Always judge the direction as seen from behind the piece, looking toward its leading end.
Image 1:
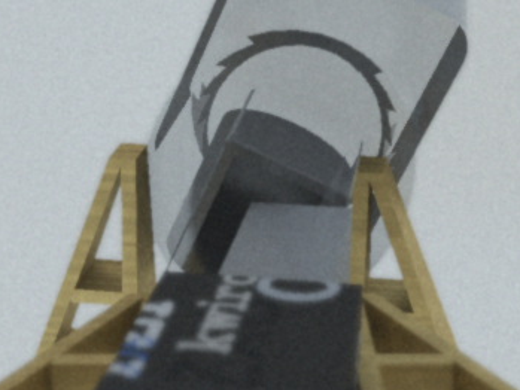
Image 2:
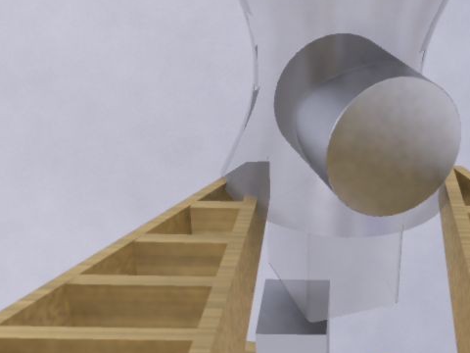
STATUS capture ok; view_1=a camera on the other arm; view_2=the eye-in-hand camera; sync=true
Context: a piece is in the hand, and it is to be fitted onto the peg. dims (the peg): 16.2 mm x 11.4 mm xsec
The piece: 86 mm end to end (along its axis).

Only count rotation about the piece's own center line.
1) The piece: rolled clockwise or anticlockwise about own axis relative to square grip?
anticlockwise
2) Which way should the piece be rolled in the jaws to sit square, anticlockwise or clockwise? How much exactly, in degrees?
clockwise, 24°
